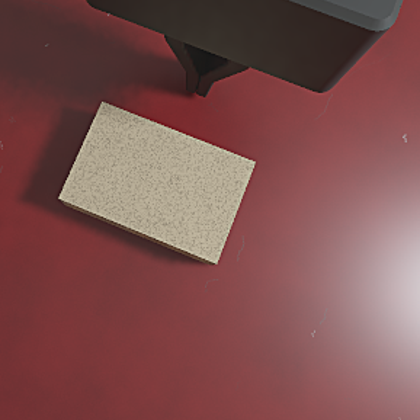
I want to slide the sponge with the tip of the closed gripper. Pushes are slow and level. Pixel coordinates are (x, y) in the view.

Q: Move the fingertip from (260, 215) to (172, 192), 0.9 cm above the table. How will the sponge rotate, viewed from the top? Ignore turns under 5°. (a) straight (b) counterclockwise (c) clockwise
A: a
